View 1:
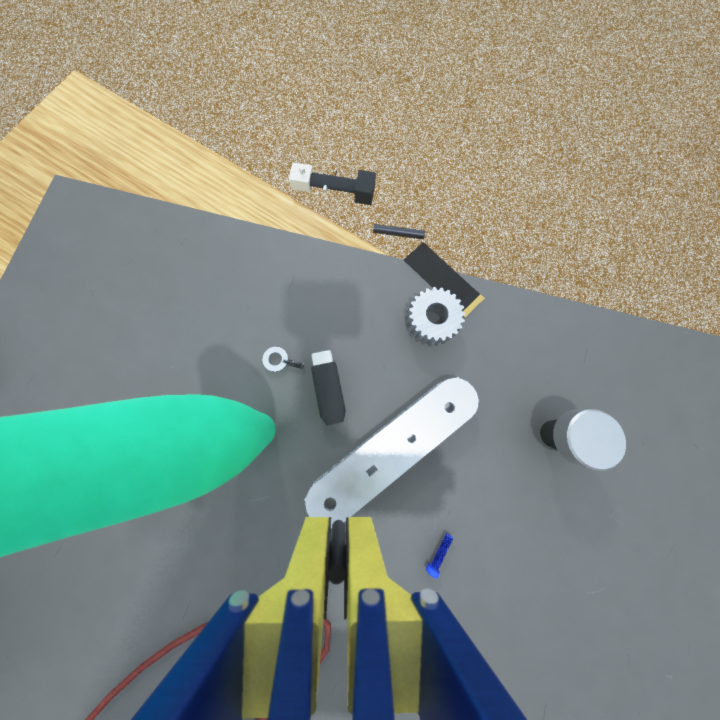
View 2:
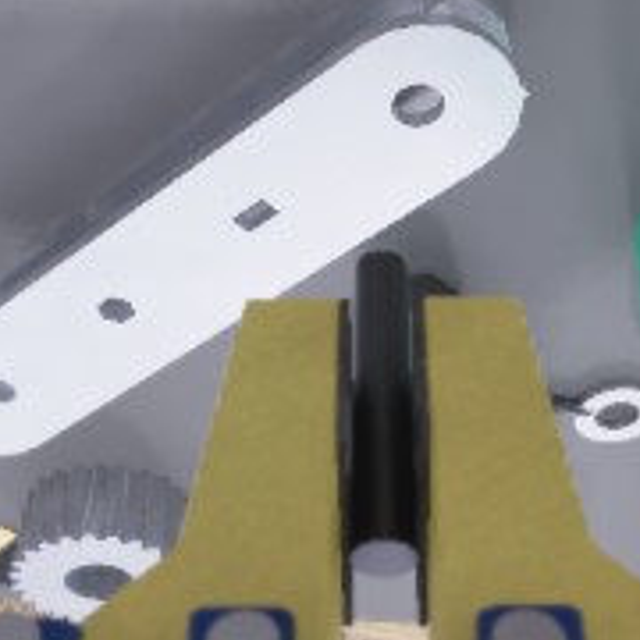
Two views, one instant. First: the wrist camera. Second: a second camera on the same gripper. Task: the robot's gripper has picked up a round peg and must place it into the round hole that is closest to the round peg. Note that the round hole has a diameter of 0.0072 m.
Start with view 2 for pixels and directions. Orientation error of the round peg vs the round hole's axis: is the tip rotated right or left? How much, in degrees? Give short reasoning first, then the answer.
Tip at [381, 269]
30 mm back along its center line: [383, 497]
If it were straight, that would be at [399, 502]
The difference has a component of 14.5 px left
At about 10.87 px/mm, that's 14.5 / 10.87 = 1.3 mm
Its tail end leans asin(1.3 / 30) = 2° that way, so its tip points right
So: 2° right
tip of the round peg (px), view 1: [338, 526]
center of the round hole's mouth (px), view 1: [330, 504]
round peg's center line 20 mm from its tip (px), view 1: [337, 549]
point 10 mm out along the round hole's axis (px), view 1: [328, 510]
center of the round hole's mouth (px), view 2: [418, 106]
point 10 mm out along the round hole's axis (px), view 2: [424, 154]
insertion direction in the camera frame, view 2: [-0.04, -0.68, 0.73]
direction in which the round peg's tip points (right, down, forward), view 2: [0.01, -0.66, 0.75]
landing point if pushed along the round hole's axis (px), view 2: [368, 107]
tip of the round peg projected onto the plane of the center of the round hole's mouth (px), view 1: [341, 504]
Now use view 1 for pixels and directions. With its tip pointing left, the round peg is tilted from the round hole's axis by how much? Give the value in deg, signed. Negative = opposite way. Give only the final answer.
3
